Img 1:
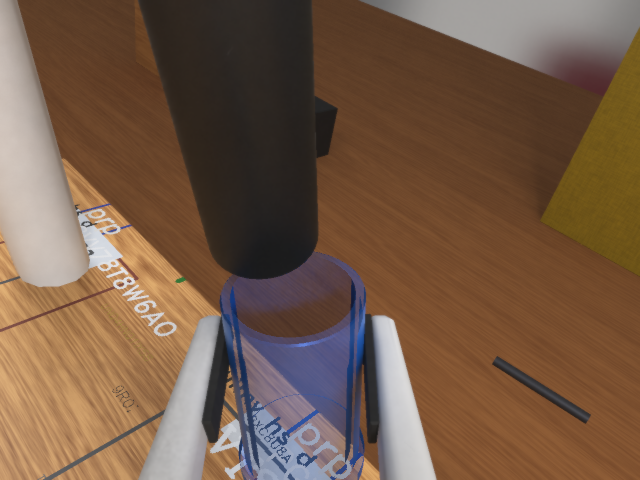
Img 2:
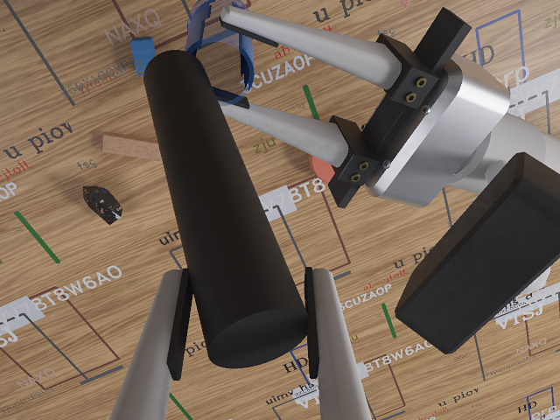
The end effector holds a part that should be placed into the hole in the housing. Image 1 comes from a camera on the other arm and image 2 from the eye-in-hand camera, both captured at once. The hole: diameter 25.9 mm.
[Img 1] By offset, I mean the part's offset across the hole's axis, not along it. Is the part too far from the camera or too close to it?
Too far from the camera, by 16 mm.

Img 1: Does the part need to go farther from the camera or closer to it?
Closer to the camera, by 16 mm.

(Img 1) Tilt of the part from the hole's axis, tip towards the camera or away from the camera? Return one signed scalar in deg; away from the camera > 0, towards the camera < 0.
+15

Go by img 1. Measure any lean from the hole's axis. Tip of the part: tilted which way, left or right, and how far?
2° to the right

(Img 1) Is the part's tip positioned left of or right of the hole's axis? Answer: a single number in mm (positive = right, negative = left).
-5
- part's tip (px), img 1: [263, 234]
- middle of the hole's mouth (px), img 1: [293, 292]
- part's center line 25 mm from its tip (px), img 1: [250, 149]
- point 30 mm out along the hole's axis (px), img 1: [285, 159]
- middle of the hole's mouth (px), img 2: [217, 73]
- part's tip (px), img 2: [175, 79]
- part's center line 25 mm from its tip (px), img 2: [186, 113]
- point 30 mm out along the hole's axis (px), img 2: [215, 107]
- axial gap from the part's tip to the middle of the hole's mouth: 4 mm
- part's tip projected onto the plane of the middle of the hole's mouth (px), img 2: [176, 75]
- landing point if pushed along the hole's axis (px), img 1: [264, 248]

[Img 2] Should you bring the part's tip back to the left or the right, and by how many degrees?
The right, 15°
